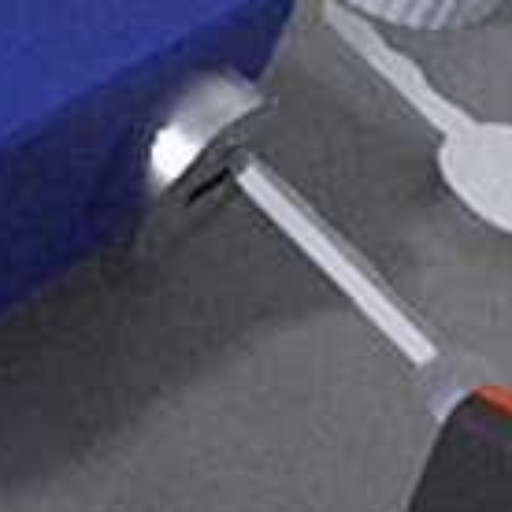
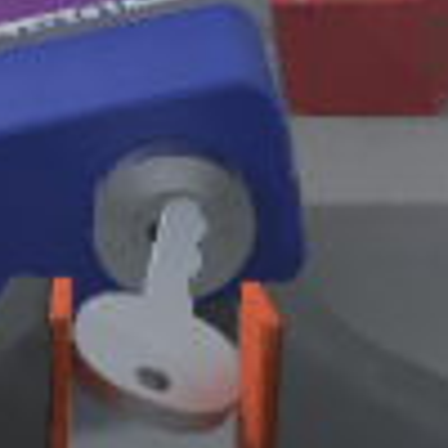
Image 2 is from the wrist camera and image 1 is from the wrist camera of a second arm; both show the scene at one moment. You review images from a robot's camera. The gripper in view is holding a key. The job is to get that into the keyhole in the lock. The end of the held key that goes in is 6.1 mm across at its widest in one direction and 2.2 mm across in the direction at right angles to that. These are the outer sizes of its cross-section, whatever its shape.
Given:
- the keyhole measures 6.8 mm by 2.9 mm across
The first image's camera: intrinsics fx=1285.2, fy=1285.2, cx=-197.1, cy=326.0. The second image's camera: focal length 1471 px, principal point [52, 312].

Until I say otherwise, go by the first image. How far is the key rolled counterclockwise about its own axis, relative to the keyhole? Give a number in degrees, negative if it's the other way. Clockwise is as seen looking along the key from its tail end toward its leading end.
-32

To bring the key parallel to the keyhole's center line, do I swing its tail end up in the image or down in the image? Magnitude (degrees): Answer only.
Up, 6°

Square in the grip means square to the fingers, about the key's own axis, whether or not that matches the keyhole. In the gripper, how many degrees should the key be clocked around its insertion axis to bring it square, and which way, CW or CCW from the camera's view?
18° CCW

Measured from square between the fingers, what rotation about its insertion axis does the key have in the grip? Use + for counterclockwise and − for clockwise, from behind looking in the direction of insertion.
-18°

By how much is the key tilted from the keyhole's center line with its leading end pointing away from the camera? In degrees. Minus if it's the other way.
7

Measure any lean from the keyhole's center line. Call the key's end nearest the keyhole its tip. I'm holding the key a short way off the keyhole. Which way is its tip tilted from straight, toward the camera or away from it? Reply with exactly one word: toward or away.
away

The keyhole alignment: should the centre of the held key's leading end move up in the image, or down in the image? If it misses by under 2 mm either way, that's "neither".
Down

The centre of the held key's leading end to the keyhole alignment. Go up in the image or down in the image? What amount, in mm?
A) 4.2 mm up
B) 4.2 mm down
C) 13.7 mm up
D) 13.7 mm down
B

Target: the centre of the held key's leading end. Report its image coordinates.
[237, 156]

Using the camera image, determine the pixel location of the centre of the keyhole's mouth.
[208, 185]

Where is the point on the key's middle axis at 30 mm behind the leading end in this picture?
[445, 364]

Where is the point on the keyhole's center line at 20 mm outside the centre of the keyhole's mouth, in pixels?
[357, 307]

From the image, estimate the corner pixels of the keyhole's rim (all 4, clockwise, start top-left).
[192, 189], [233, 163], [223, 181], [183, 207]

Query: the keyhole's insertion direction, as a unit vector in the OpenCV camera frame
[-0.62, -0.66, 0.42]

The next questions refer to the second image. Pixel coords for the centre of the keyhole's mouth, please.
[173, 230]

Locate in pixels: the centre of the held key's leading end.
[189, 206]

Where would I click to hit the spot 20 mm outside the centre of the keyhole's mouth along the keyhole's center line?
[181, 301]

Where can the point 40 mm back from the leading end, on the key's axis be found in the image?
[153, 366]

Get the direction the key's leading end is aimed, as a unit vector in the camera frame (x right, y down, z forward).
[0.18, -0.50, 0.85]

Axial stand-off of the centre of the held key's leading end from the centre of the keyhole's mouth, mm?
0.4 mm

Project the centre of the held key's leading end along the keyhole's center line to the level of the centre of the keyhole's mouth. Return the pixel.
[189, 205]

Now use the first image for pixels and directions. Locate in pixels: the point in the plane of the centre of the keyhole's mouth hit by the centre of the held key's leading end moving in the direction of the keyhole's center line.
[235, 154]
